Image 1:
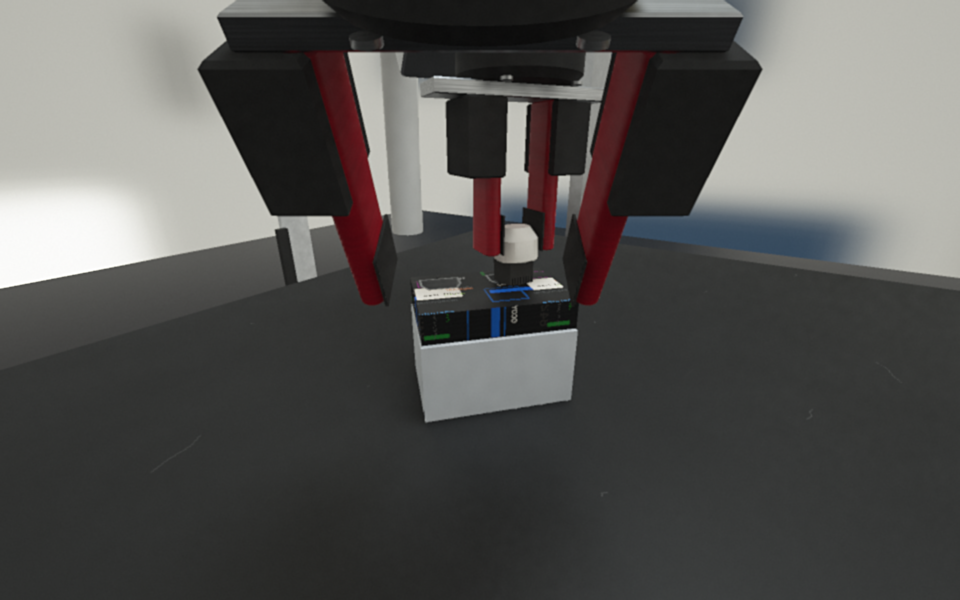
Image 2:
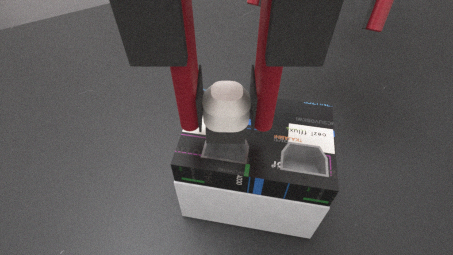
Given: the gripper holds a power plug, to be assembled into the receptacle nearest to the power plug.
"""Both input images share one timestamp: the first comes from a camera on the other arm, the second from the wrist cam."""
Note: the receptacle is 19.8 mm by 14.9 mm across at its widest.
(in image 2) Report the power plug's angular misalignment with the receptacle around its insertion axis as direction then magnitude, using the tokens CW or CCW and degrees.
CCW 10
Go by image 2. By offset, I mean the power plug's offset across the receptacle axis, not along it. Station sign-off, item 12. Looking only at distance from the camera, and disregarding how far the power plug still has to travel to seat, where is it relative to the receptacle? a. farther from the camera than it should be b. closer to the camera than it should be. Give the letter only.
a
